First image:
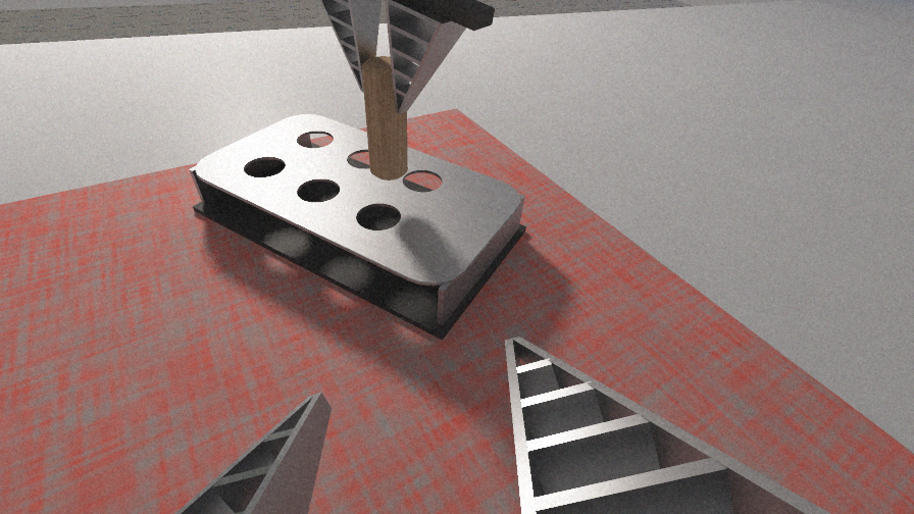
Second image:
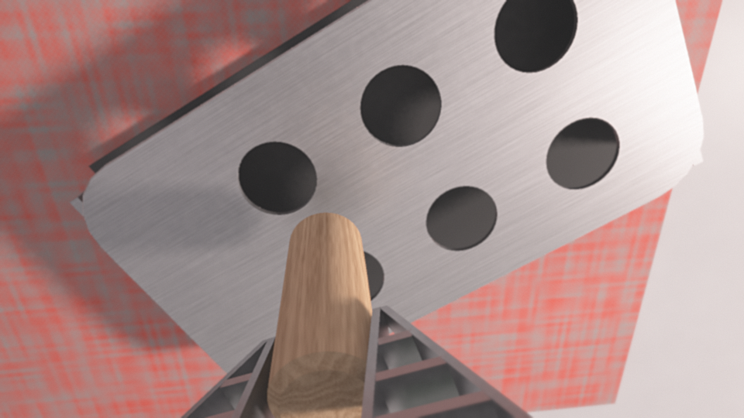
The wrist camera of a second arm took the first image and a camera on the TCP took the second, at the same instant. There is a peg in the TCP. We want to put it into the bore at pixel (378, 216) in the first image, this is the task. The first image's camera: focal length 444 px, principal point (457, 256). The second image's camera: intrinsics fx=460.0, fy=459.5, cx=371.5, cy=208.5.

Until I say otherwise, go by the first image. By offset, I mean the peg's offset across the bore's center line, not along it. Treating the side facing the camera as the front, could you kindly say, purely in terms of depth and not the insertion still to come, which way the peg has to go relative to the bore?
Toward the front
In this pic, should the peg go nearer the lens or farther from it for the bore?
Nearer
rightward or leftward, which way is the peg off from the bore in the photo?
rightward
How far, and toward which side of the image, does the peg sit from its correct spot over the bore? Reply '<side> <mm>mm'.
right 6.8mm
